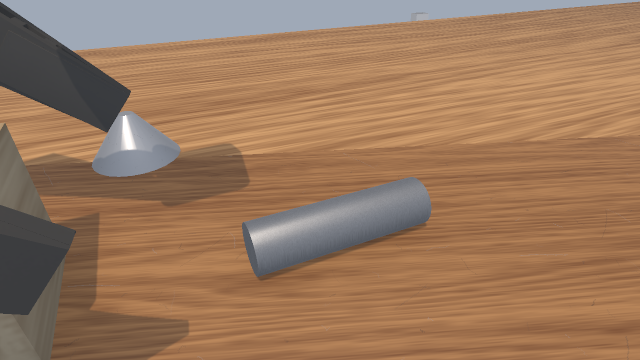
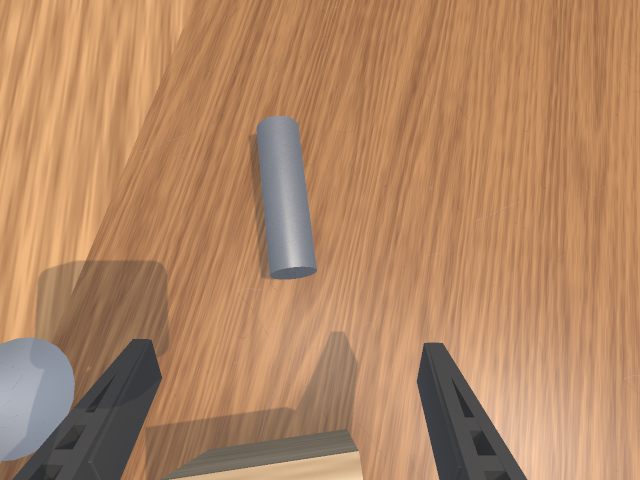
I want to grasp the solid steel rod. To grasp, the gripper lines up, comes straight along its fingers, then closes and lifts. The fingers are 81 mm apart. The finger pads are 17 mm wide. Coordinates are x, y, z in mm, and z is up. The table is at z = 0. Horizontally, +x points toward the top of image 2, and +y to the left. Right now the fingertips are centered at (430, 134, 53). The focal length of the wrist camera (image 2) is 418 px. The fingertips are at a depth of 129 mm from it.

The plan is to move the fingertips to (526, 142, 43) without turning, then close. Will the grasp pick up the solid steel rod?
No.

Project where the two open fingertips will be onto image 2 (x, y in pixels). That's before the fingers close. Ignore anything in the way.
(177, 114) and (377, 116)

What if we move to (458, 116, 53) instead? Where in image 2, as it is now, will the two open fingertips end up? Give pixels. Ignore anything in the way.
(222, 272) and (468, 275)

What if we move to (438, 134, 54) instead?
(159, 332) and (418, 336)

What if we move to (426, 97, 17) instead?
(287, 375) and (497, 378)

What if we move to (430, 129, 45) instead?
(184, 360) and (432, 363)
